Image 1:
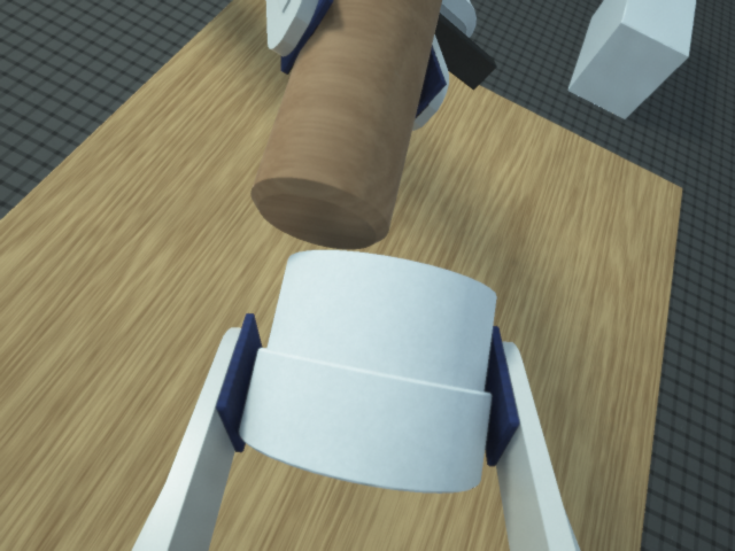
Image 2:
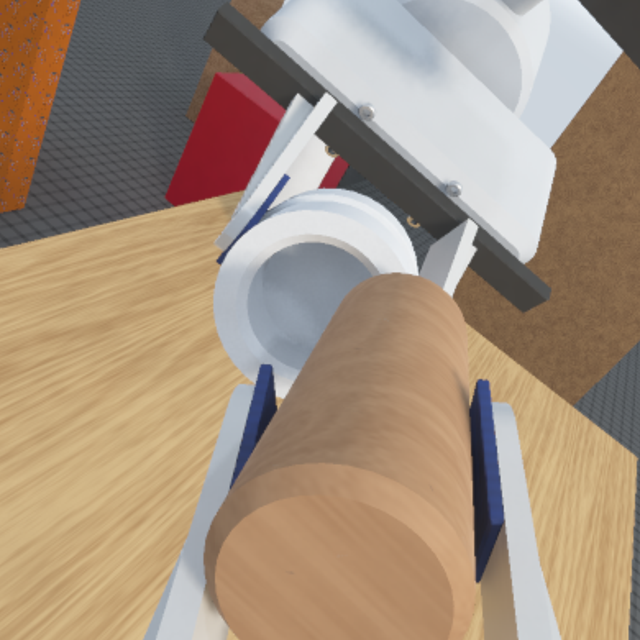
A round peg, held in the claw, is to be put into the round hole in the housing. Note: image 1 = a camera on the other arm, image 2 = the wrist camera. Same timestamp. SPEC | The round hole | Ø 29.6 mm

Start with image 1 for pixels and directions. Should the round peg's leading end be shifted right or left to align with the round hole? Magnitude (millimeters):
right, 17 mm
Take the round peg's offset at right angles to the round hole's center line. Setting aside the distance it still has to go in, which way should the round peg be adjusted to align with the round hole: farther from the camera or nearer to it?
Farther
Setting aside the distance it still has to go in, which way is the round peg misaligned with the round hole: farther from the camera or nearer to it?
Nearer
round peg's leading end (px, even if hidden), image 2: [399, 334]
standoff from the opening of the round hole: 6 mm
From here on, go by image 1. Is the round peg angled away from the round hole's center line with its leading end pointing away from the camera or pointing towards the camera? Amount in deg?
towards, 5°
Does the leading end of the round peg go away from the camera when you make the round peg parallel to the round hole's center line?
yes
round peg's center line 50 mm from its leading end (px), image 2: [362, 476]
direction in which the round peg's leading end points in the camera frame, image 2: [0.15, -0.30, 0.94]
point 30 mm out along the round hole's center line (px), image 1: [414, 153]
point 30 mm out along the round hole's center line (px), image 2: [287, 362]
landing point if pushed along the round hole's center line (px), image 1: [310, 257]
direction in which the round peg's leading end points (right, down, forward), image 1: [-0.22, 0.93, -0.28]
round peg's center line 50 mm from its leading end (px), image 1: [374, 25]
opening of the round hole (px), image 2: [312, 311]
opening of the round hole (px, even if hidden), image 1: [390, 282]
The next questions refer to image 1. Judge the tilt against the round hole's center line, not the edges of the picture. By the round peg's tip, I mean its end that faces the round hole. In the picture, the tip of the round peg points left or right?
left
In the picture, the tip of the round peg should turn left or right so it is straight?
right
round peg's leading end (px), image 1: [317, 225]
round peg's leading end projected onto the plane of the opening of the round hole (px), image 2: [399, 324]
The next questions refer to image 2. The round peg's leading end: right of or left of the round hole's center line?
right
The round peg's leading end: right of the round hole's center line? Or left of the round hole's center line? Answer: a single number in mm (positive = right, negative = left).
19
